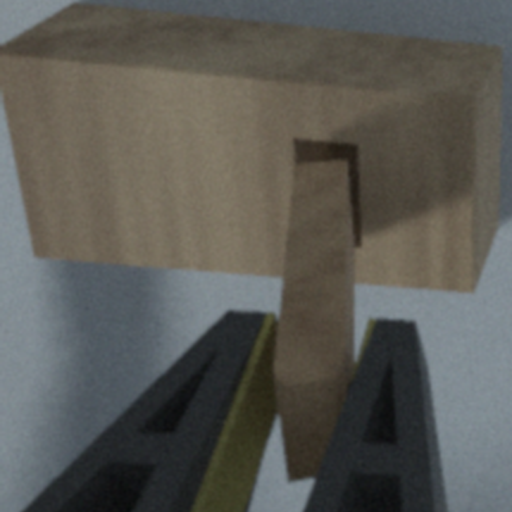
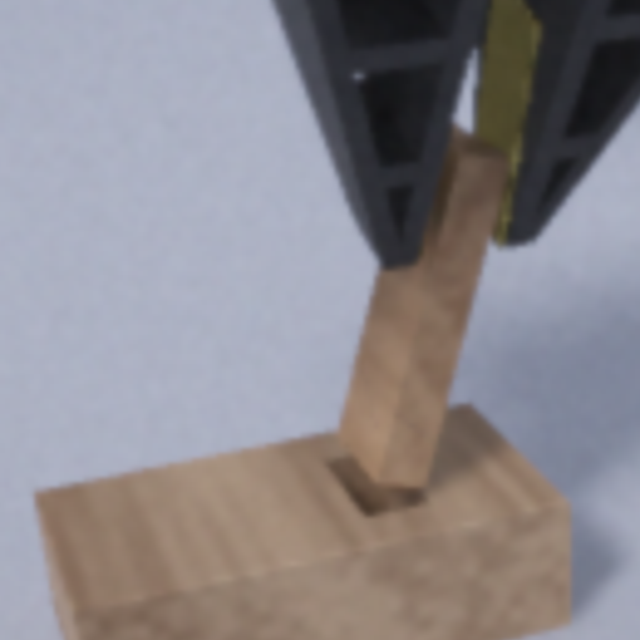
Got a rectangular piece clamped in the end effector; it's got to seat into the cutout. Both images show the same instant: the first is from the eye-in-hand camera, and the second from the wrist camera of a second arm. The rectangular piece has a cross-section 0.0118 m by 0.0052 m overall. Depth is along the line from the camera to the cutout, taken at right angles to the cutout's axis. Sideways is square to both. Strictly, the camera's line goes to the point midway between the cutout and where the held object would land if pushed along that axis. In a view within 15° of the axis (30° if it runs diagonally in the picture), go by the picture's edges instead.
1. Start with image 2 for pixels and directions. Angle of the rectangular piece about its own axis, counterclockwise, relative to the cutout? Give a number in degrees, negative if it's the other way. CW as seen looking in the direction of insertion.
2

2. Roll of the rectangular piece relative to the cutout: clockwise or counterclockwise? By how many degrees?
counterclockwise, 2°

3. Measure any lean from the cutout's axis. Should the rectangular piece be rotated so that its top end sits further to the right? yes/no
no

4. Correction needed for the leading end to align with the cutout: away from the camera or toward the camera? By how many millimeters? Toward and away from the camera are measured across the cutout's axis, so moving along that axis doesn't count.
away, 0.2 mm

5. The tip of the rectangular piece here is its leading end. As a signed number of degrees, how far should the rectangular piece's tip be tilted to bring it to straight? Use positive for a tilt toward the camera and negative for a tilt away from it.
-5°

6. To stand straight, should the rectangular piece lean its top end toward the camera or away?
toward

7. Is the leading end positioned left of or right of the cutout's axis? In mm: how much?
right, 0.3 mm
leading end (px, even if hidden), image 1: (325,205)
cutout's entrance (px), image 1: (328,194)
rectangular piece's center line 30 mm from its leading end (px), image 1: (317,390)
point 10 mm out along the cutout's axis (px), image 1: (294,244)
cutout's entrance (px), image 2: (375,481)
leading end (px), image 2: (377,467)
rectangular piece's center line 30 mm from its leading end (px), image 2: (450,182)
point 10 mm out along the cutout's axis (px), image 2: (369,392)
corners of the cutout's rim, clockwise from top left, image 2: (323,461), (385,448), (431,503), (365,518)
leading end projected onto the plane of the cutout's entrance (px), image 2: (379,482)
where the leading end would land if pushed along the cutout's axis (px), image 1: (330,197)
